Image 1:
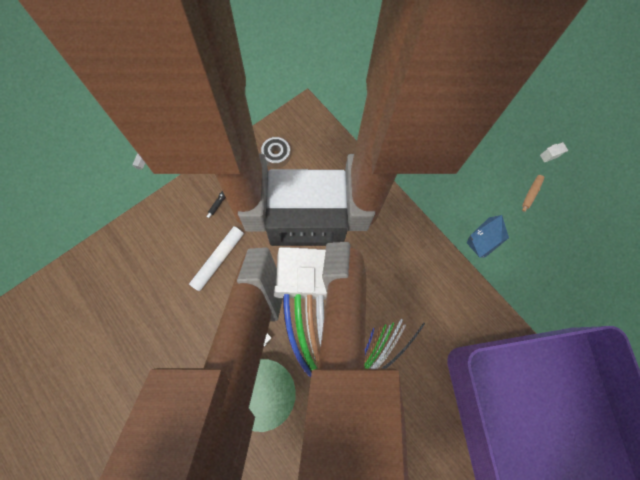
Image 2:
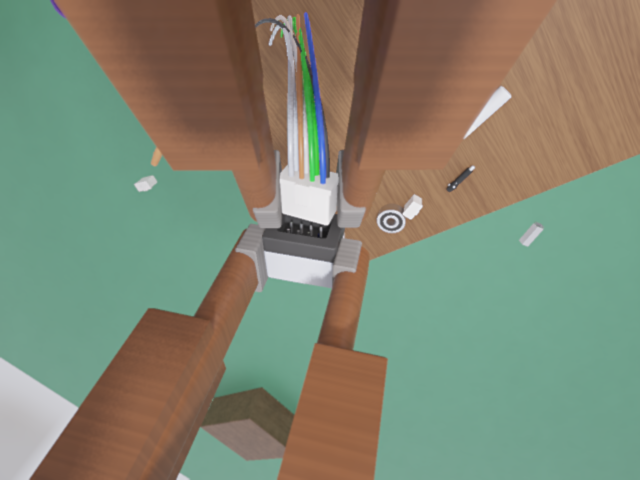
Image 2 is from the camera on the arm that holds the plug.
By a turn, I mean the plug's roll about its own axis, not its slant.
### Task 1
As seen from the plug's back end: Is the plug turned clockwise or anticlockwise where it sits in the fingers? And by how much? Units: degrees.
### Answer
Clockwise, 23 degrees

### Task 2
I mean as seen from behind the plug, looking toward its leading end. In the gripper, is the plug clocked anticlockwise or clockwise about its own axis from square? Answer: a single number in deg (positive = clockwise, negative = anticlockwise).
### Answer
23

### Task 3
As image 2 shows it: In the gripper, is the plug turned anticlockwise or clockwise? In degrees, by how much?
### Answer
Clockwise, 23 degrees

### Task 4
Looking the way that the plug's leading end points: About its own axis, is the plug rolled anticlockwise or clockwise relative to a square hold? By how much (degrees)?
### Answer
Clockwise, 23 degrees
